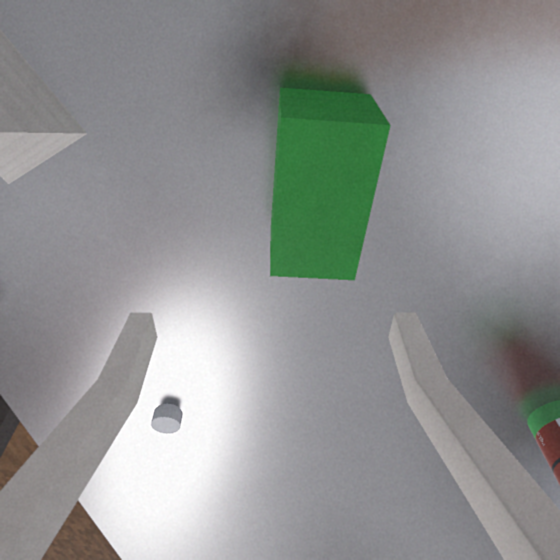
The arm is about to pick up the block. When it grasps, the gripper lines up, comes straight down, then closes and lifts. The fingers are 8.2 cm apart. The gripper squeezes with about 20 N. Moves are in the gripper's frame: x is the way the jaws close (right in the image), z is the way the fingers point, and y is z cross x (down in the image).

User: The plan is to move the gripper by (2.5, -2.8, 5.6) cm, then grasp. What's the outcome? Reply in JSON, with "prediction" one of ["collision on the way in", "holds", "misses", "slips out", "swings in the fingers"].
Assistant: {"prediction": "misses"}

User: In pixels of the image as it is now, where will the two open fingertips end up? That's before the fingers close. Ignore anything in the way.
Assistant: (234, 180) and (433, 181)

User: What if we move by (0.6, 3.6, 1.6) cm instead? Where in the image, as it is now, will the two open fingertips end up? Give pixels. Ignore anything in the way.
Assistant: (191, 360) and (382, 360)
